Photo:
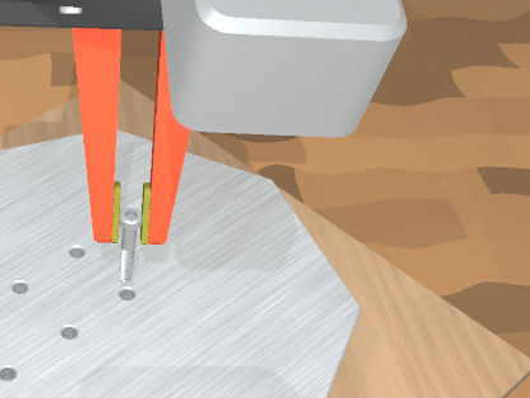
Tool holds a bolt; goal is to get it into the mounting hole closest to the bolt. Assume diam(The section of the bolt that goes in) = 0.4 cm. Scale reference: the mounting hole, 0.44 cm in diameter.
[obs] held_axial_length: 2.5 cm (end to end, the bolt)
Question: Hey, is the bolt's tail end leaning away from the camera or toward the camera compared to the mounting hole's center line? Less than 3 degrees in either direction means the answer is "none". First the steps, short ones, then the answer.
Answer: Tip at (125, 278)
20 mm back along its center line: (129, 227)
If it were straight, that would be at (129, 227)
The difference has a component of 0.6 px away from the camera
At about 2.63 px/mm, that's 0.6 / 2.63 = 0.2 mm
Its tail end leans asin(0.2 / 20) = 1° that way, so its tip points toward the camera
Final answer: none
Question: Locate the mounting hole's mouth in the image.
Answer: (127, 293)
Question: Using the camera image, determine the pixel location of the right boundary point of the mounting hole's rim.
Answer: (134, 294)
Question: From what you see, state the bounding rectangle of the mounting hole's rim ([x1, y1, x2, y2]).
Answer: [119, 288, 134, 299]
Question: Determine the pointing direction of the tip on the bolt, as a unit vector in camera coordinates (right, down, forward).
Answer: [-0.01, 0.65, 0.76]
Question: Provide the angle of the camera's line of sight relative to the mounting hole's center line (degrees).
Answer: 42
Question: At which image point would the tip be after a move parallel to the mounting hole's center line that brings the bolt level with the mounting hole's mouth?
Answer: (123, 293)
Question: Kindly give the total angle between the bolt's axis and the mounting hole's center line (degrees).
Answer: 1
